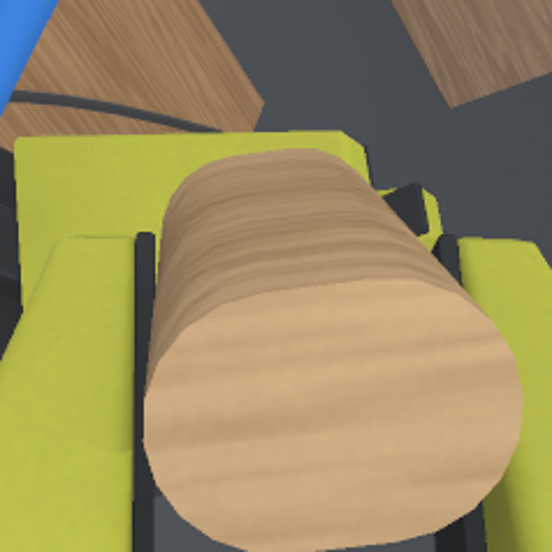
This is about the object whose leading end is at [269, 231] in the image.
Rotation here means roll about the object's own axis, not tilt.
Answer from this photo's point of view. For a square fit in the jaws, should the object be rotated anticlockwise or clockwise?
Clockwise
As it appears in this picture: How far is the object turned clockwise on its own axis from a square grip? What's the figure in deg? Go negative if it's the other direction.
-8
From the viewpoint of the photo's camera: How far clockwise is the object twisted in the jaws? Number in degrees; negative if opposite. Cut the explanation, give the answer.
-8
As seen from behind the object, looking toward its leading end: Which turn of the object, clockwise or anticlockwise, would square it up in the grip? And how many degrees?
8° clockwise
